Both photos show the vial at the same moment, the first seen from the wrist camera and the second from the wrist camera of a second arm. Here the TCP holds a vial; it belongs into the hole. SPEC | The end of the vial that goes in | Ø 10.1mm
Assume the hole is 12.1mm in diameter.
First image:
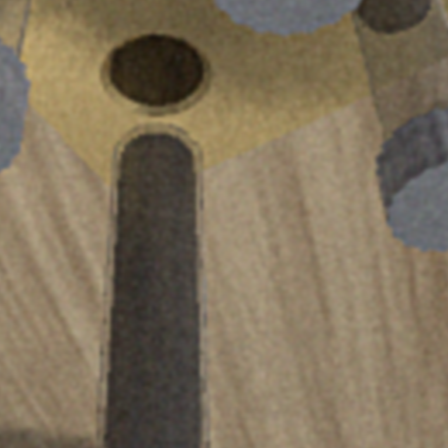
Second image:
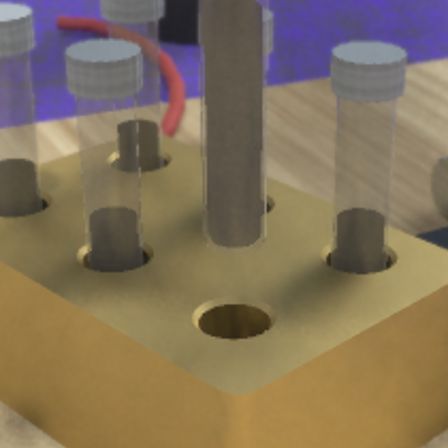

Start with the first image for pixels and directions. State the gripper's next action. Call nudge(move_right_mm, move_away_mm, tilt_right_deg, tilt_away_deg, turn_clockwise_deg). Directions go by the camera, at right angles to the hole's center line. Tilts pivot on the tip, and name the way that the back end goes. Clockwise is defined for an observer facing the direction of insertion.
nudge(-0.2, 0.5, 0, 0, 0)
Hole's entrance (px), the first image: (156,76)
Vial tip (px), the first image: (157,151)
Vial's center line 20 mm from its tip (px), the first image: (155,288)
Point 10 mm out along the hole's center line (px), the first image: (155,131)
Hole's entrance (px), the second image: (234,317)
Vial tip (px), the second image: (234,241)
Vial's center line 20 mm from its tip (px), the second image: (233,123)
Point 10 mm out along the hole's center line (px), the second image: (234,263)
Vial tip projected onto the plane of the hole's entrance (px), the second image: (235,315)
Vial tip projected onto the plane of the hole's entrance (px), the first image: (158,73)
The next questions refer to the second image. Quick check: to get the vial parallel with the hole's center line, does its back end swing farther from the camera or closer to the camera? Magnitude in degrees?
0 degrees
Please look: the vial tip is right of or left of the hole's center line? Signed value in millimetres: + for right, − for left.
+0.1
